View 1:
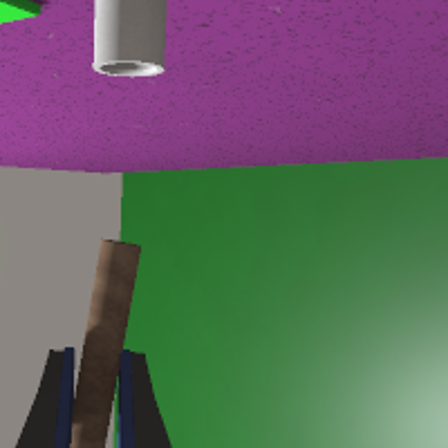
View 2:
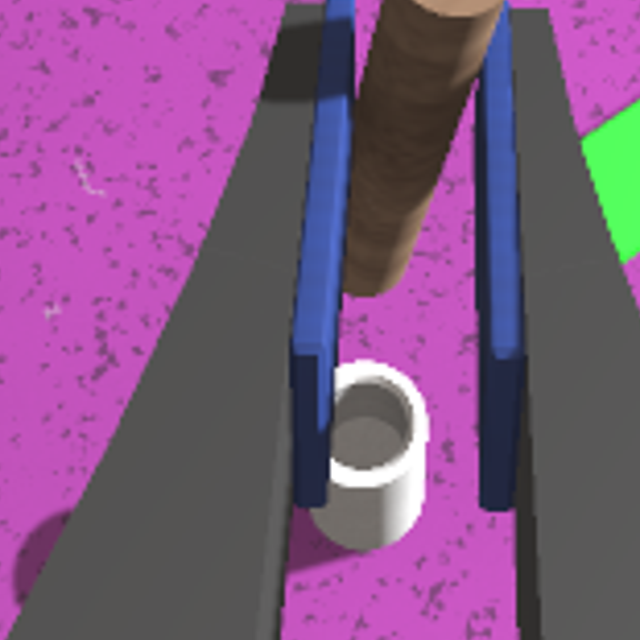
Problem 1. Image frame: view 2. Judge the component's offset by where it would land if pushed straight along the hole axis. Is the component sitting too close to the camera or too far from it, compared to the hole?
Too far
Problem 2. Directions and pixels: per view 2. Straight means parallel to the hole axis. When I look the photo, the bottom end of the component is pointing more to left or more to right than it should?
left
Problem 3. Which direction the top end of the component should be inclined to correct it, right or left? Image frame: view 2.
It should be inclined to the left.
